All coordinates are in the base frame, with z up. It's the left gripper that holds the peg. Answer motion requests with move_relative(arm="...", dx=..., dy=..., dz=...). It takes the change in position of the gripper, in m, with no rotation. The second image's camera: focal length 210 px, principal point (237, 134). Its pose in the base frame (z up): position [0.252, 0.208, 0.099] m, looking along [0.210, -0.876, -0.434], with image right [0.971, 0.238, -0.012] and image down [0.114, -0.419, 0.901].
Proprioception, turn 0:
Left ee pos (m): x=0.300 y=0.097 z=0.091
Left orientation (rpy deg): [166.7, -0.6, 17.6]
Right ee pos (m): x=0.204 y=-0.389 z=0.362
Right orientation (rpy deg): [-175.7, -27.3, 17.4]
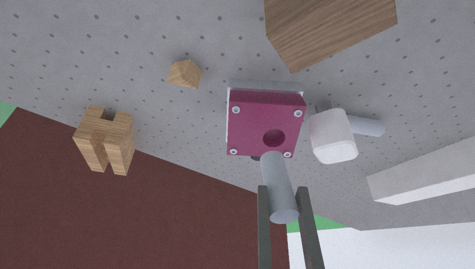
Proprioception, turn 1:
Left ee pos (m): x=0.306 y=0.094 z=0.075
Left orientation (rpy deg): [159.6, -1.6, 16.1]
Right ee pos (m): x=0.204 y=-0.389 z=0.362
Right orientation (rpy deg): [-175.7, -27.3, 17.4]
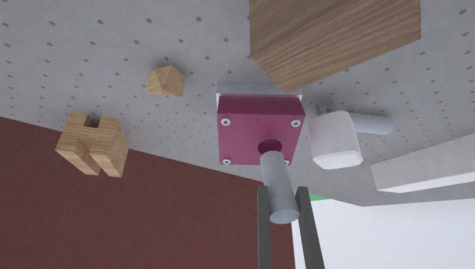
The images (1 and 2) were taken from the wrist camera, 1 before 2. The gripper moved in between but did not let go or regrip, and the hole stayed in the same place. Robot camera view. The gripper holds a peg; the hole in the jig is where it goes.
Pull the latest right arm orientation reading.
[-175.7, -27.3, 17.4]
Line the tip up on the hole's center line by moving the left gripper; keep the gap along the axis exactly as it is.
move_relative(arm="left", dx=0.000, dy=0.000, dz=0.000)
